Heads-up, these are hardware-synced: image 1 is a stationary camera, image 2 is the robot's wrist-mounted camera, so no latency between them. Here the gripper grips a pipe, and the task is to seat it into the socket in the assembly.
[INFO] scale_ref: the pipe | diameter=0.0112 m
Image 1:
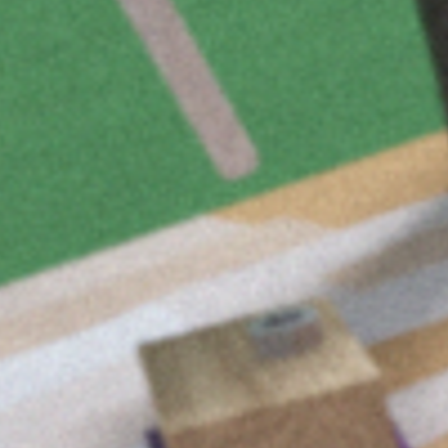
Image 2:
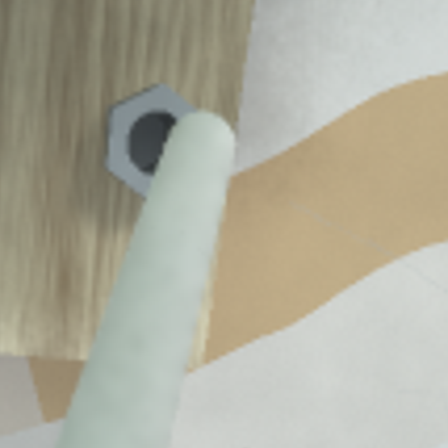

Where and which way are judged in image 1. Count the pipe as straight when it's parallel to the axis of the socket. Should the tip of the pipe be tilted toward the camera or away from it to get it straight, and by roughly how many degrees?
Toward the camera, 18°

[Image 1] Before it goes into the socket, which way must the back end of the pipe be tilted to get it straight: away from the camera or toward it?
The back end must be tilted 18° away from the camera.
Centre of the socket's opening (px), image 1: (283, 319)
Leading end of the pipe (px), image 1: (239, 165)
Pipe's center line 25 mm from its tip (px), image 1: (198, 93)
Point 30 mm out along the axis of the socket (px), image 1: (255, 220)
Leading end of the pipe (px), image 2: (201, 147)
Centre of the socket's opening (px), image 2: (156, 143)
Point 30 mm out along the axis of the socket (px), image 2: (183, 151)
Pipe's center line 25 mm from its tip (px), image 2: (184, 202)
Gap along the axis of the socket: 46 mm
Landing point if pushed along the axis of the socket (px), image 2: (156, 136)
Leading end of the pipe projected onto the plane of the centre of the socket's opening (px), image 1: (281, 318)
